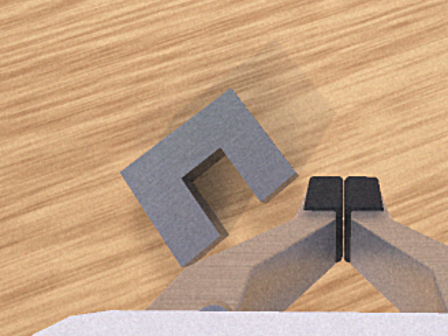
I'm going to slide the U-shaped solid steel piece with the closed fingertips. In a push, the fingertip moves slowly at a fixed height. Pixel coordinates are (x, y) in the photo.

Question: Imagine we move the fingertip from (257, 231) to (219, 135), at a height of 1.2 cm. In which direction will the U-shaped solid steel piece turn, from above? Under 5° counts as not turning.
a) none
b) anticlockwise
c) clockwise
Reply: b
